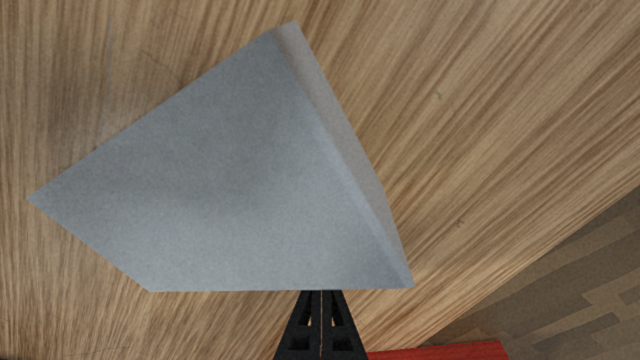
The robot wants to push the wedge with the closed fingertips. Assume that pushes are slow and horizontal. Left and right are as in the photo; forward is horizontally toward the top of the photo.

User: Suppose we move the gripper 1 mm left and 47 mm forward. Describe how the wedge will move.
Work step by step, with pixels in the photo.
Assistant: The push goes from (321, 282) to (317, 182).
In the photo, it goes mostly up.
The center of mass is at (228, 194). Projected to the push's height, it's at (237, 177).
The push's line passes right of the center of mass.
Pushing up, right of the center of mass, turns it counterclockwise.
Answer: It slides, and turns counterclockwise by about 25° (seen from above).

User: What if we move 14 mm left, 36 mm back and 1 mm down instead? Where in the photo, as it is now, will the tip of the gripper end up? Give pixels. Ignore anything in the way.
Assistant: (292, 331)
